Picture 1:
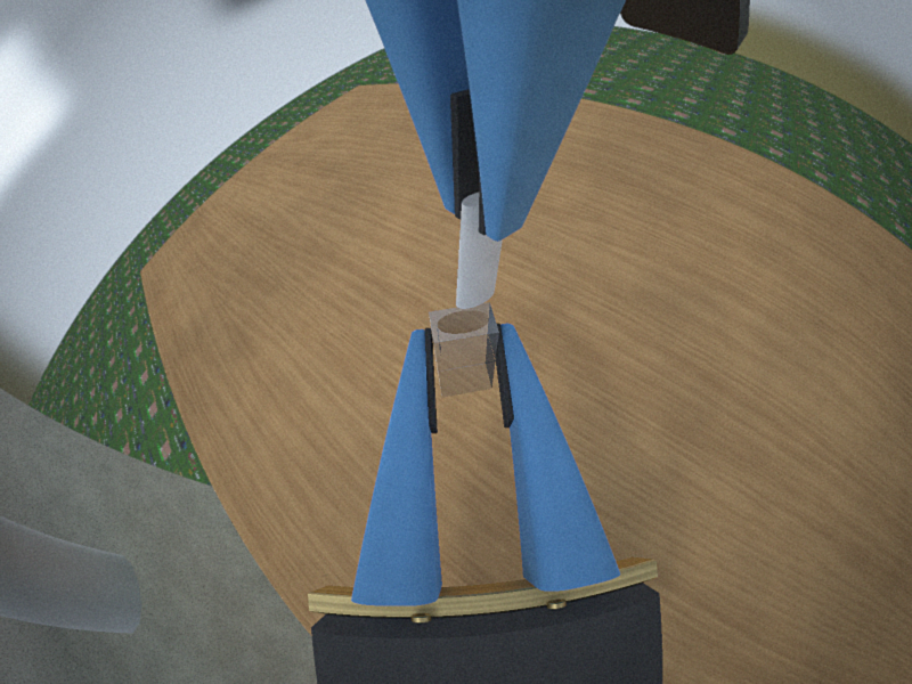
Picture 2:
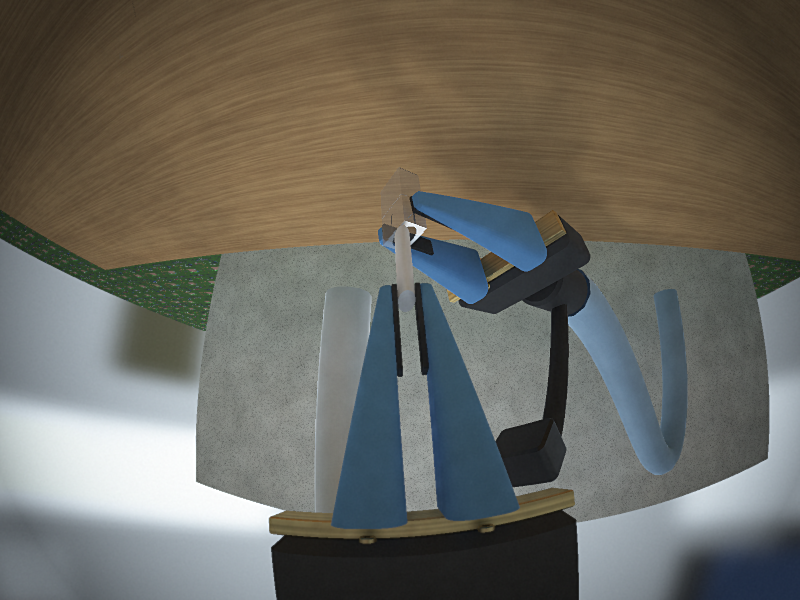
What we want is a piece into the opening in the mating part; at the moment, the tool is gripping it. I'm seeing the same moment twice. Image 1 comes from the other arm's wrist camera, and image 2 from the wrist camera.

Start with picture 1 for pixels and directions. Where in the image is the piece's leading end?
(475, 297)

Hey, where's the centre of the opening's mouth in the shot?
(463, 321)

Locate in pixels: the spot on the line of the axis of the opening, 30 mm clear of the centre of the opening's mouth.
(461, 248)

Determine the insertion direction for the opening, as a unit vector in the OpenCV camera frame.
[0.03, 0.55, 0.83]

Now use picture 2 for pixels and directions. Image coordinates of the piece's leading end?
(402, 237)

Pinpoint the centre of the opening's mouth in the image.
(404, 237)

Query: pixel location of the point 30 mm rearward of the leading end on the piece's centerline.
(405, 292)

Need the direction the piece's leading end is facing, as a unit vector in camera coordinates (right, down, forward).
[-0.04, -0.82, 0.57]

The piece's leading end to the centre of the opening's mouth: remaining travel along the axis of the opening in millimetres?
5 mm

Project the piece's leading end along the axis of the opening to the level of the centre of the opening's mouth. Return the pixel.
(401, 228)

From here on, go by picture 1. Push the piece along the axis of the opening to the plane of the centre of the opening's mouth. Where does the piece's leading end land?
(475, 308)

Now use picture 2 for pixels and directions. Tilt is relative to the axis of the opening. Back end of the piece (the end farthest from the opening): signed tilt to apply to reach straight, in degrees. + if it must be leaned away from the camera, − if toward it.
6°

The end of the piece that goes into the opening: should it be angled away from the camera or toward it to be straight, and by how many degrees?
Toward the camera, 6°

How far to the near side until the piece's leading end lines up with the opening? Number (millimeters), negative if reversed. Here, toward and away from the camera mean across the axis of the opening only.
-7

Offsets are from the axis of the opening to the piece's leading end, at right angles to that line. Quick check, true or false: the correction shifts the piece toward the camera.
False

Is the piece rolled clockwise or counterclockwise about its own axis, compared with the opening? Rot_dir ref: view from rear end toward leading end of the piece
Counterclockwise

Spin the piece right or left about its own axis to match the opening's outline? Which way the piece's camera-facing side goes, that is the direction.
Right

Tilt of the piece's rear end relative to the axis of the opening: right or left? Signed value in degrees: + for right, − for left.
-1

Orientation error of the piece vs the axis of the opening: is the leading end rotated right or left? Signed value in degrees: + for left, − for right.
-1

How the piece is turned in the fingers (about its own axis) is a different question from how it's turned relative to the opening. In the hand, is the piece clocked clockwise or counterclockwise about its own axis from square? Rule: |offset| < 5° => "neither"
neither
